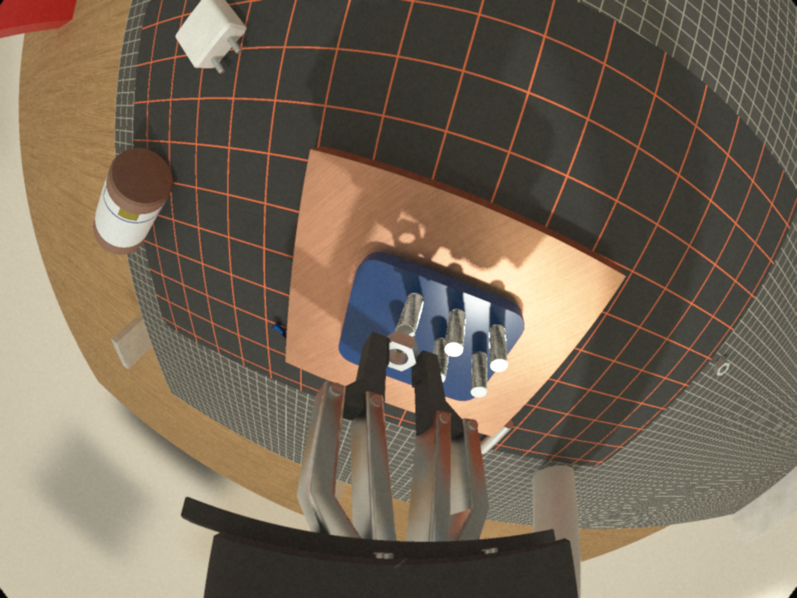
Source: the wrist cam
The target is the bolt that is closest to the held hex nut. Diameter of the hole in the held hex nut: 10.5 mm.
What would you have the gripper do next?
It's lined up and straight, so guide it straight on.
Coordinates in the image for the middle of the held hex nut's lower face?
[401, 345]
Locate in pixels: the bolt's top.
[405, 332]
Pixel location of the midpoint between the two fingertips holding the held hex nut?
[401, 350]
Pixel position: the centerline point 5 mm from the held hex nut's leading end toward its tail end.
[398, 352]
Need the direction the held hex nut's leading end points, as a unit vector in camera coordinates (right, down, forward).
[0.22, -0.53, 0.82]
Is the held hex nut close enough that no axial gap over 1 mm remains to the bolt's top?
no
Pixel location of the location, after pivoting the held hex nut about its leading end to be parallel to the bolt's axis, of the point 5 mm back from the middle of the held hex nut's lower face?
[398, 352]
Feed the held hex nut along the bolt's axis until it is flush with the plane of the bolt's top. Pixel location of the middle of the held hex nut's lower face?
[405, 331]
